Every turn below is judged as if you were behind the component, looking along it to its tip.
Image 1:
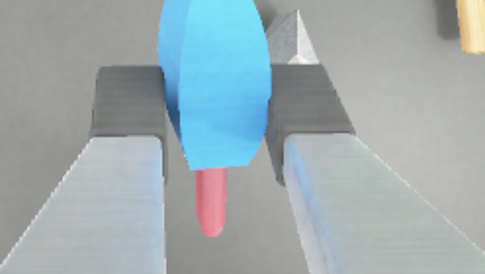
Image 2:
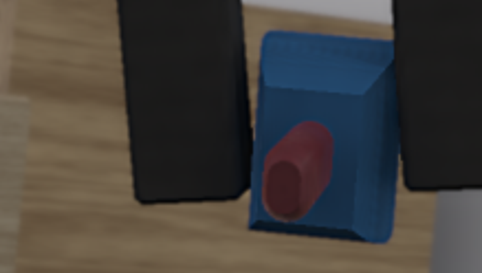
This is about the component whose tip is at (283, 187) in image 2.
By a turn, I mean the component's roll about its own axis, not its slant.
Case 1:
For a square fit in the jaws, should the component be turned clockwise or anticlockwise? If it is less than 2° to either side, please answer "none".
Clockwise
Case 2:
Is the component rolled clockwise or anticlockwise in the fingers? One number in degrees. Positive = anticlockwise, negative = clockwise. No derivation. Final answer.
+9
